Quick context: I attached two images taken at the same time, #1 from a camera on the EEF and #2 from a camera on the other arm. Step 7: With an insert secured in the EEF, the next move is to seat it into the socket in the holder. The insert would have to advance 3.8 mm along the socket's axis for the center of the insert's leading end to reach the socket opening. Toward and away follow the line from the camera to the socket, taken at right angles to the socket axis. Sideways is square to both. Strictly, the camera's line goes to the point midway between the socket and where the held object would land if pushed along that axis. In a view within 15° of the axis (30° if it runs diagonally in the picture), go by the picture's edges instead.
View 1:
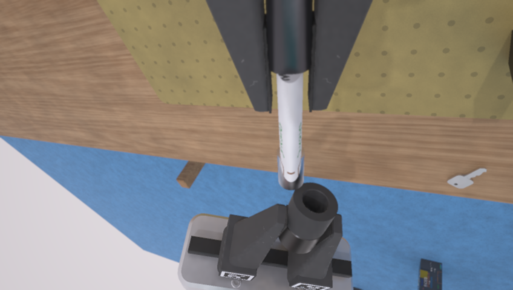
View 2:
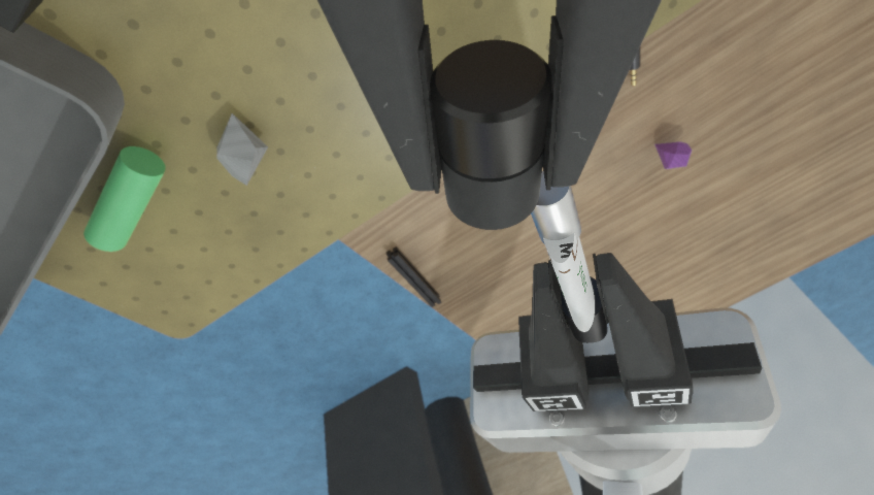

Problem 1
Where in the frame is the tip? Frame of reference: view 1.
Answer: (291, 180)
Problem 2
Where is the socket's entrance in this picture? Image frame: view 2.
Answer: (492, 191)
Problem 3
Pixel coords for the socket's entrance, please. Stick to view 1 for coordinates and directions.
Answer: (315, 200)
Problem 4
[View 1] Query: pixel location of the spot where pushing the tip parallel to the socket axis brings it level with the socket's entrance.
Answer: (288, 187)
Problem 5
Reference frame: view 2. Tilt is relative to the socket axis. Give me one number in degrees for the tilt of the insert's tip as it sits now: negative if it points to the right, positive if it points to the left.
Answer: +15°
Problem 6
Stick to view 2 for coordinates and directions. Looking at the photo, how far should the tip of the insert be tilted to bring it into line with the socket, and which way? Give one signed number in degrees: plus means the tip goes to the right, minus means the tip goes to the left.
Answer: 15°
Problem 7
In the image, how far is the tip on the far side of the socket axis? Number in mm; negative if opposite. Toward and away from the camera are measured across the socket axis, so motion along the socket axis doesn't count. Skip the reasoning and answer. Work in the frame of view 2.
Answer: 4.3
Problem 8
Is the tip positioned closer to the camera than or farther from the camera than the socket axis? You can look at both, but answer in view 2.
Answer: Farther
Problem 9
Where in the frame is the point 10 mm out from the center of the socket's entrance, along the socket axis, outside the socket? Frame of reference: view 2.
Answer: (492, 224)
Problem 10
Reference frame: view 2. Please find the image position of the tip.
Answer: (546, 187)
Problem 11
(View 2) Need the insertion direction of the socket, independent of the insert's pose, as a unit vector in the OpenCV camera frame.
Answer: [-0.10, -0.53, -0.84]
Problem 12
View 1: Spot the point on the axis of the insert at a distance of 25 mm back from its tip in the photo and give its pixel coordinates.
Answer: (290, 123)
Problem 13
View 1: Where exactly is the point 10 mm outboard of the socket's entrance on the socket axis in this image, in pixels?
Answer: (325, 182)
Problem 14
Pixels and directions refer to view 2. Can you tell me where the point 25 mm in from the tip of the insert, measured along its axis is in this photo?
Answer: (568, 258)
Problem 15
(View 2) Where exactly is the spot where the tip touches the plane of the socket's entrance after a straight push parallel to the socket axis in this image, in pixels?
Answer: (548, 173)
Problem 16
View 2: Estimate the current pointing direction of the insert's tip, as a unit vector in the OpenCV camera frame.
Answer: [-0.36, -0.52, -0.77]
